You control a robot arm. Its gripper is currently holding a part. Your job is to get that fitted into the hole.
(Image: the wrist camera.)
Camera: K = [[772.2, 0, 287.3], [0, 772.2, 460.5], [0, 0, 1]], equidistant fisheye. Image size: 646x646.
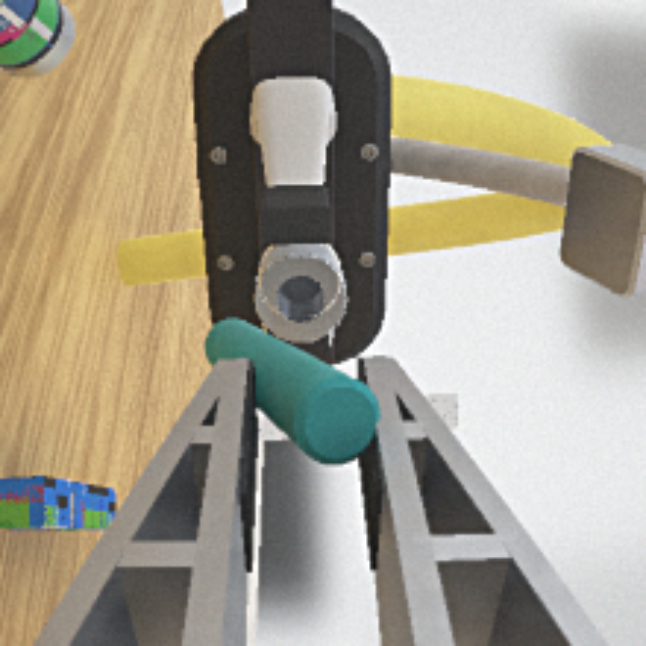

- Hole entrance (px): (301,299)
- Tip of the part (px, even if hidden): (230,345)
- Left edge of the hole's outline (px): (276,297)
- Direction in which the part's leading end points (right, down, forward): [-0.27, -0.28, 0.92]
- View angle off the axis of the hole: 15.8°
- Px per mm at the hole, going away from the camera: 4.5
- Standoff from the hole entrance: 28.1 mm
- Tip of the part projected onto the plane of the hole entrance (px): (240,301)

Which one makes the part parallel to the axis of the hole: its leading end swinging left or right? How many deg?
Right, 14.5°

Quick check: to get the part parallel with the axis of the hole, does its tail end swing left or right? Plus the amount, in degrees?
Left, 14.5°

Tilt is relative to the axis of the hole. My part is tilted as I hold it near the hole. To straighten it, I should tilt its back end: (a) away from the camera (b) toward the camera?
a

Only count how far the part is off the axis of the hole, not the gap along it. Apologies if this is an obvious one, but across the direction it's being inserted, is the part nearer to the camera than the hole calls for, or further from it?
further

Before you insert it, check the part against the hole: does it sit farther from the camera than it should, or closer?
Farther
